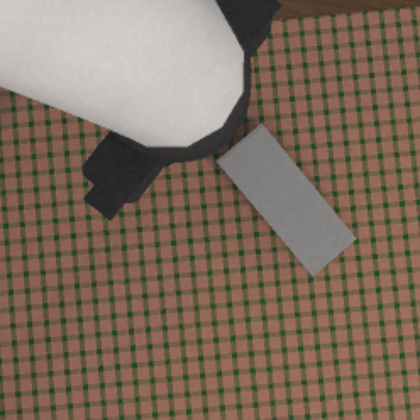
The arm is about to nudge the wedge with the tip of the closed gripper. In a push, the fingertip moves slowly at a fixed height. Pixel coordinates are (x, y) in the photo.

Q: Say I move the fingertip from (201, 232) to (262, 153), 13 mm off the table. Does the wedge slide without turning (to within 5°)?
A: No.
